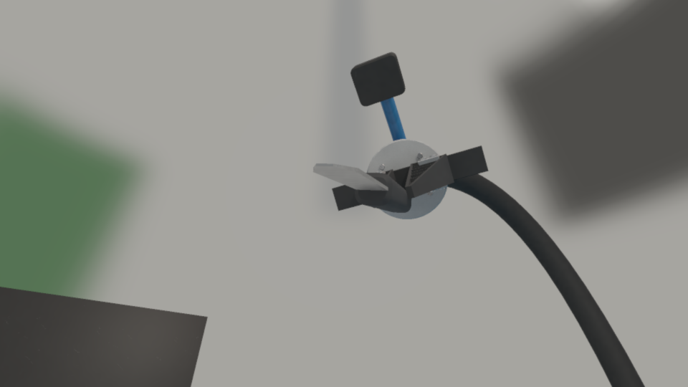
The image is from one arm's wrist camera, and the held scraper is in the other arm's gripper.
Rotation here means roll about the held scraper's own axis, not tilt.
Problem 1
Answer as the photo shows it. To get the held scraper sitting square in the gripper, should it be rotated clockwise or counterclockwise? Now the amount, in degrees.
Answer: counterclockwise, 17 degrees
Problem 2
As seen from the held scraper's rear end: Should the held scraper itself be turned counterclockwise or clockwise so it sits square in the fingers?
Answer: clockwise
